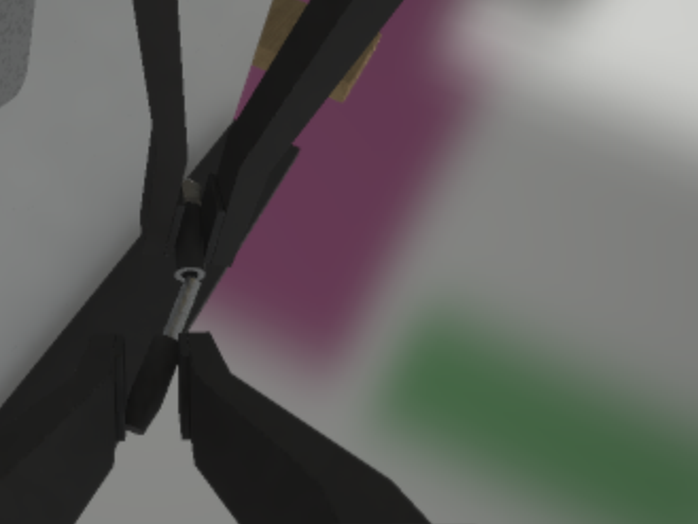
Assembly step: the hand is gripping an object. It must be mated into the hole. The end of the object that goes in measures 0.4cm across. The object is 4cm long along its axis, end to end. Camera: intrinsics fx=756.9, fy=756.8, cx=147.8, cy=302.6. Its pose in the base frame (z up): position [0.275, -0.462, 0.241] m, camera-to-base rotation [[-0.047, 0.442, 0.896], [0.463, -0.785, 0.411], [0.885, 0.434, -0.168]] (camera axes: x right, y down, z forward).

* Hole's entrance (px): [189, 274]
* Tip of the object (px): [193, 279]
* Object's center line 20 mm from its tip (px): [165, 350]
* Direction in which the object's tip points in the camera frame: [0.35, -0.84, 0.42]
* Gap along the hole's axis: 2.0 mm
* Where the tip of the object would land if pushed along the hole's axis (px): [193, 272]
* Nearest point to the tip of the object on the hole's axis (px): [190, 281]
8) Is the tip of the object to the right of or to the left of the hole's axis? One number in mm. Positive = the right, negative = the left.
0.9
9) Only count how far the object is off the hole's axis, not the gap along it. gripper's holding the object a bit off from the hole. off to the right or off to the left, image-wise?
to the right
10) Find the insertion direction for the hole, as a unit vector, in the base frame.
[0.00, 0.88, -0.47]
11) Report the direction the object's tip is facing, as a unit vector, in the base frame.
[-0.01, 0.99, -0.12]
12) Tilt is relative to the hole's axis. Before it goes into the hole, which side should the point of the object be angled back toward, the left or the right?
It should be angled back toward the left.
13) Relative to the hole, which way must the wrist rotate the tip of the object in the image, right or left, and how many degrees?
Left, 20.9 degrees
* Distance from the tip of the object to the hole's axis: 1.4 mm
